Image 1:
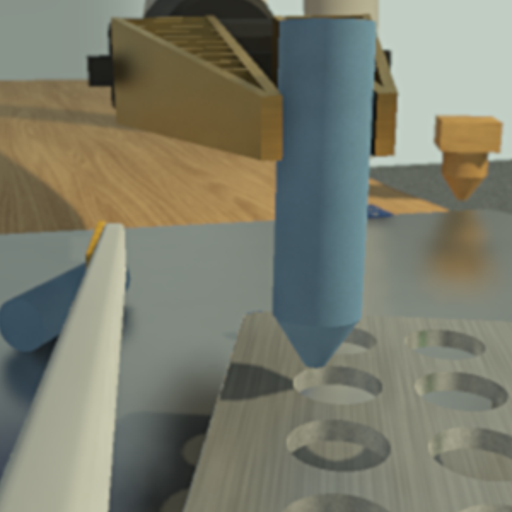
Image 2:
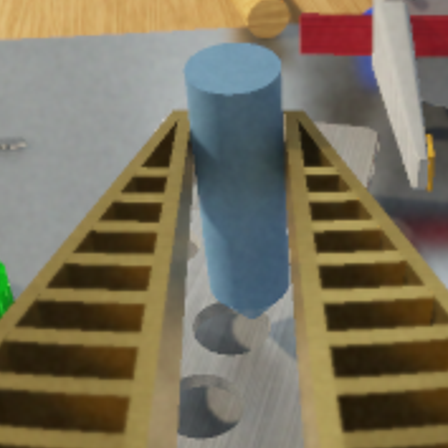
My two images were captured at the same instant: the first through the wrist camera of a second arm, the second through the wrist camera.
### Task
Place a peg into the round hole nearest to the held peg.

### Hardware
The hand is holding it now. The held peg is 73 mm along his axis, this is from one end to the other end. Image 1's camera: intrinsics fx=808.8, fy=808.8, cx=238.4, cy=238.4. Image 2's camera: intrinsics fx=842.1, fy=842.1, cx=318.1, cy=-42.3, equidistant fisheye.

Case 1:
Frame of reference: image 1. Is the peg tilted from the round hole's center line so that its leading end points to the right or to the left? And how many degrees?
0 degrees
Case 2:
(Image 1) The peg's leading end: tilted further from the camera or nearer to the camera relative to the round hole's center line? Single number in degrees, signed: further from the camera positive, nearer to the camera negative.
-3
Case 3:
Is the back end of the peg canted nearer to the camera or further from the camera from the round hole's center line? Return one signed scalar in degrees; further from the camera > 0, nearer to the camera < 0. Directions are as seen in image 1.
3
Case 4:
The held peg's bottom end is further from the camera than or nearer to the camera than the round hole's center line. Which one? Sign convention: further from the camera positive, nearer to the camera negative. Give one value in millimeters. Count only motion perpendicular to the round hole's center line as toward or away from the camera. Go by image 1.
-1.6
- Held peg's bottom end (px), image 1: (314, 364)
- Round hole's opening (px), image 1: (337, 384)
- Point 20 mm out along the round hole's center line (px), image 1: (340, 299)
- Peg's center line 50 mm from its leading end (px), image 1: (323, 137)
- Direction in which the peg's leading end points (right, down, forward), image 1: [-0.02, 0.98, 0.20]
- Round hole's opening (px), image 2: (231, 326)
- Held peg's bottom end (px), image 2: (252, 312)
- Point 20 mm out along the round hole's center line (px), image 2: (227, 270)
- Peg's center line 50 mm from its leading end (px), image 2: (239, 159)
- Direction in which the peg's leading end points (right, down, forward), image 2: [0.01, 0.91, 0.42]
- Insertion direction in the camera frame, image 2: [-0.01, 0.93, 0.36]
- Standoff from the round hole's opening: 5.1 mm
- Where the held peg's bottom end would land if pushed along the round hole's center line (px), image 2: (253, 325)
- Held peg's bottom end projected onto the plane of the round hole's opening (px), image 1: (313, 385)
